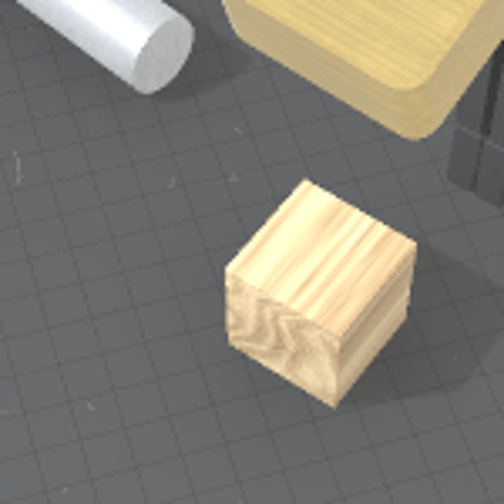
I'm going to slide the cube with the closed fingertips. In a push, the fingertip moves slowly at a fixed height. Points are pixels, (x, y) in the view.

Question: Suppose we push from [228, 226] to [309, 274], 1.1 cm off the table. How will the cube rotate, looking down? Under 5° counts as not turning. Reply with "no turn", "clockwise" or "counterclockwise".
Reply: clockwise
